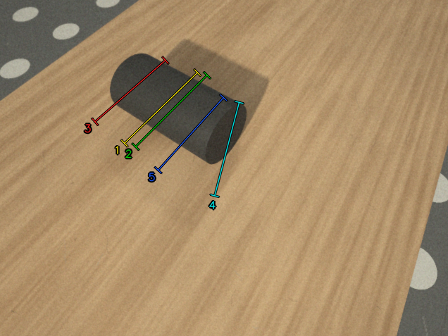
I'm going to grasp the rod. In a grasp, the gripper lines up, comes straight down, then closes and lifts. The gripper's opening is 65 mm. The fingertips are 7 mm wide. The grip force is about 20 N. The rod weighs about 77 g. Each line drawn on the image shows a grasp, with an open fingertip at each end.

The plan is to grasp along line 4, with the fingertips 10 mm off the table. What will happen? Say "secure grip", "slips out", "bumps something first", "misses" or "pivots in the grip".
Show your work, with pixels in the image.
Open fingertips: [214, 195] and [239, 102]
Way in: clear.
The fingers overlap it by 28 mm from their tips.
They meet a corner or a slope.
That's too steep for friction to hold.
Answer: slips out
